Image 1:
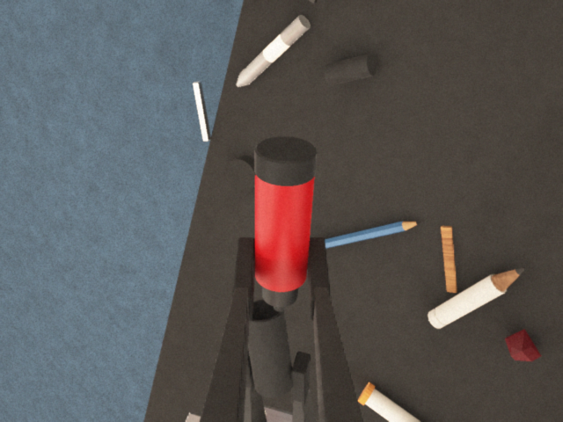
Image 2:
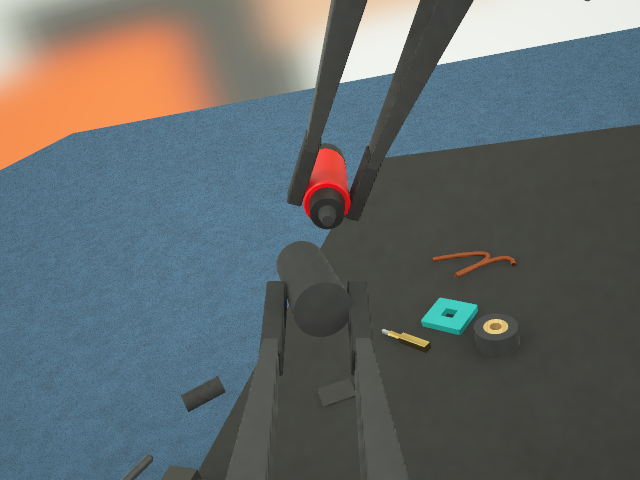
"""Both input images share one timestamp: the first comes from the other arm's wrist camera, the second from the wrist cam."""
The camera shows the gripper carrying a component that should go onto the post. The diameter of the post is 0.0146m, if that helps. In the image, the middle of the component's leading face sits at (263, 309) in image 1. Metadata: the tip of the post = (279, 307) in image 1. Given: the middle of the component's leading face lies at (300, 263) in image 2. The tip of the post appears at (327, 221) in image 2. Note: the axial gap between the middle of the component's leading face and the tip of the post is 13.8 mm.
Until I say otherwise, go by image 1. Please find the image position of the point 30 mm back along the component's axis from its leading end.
(271, 367)

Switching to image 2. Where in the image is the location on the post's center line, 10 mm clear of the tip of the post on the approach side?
(328, 233)

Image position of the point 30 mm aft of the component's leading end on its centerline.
(317, 298)

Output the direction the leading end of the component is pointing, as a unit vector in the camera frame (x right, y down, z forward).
[-0.21, -0.31, 0.93]

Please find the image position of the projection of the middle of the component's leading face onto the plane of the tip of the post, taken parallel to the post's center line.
(301, 245)

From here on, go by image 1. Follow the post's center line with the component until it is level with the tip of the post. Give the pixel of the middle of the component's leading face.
(263, 284)

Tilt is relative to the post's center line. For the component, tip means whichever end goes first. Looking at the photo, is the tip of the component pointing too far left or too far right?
It's pointing too far left.

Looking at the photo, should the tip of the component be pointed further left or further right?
It should be pointed further right.

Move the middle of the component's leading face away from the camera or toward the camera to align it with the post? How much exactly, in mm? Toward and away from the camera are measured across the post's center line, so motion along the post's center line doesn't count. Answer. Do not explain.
toward, 12.9 mm

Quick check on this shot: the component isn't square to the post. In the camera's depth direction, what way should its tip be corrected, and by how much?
Toward the camera, 12°

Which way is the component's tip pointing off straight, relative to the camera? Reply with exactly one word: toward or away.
away

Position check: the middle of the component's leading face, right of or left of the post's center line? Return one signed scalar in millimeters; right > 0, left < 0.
-6.6

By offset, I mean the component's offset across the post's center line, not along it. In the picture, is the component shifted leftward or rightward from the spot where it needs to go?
It's shifted leftward.

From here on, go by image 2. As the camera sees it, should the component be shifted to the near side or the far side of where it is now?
the near side

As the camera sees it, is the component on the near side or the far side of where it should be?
the far side
